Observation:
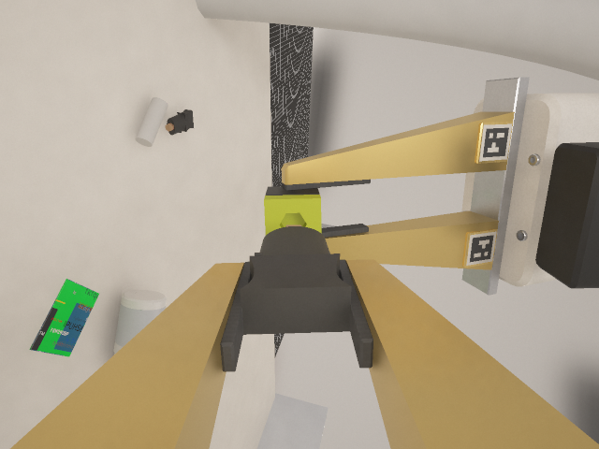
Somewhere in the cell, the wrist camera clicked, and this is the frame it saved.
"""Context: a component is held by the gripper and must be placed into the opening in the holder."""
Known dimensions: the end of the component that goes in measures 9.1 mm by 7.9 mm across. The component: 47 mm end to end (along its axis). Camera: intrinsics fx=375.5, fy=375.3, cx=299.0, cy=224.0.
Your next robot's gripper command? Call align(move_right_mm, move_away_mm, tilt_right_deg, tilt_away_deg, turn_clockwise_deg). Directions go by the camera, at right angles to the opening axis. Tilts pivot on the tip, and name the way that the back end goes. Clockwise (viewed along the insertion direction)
align(-0.2, 0.1, 0, 0, 0)
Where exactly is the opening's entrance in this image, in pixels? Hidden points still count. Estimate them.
(293, 224)
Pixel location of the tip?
(294, 236)
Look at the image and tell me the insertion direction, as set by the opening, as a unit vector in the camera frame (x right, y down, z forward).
[-0.02, -0.30, 0.96]
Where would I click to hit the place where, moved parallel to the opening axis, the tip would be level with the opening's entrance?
(293, 224)
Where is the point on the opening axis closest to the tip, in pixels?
(293, 236)
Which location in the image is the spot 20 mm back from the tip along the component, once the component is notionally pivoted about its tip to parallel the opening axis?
(294, 259)
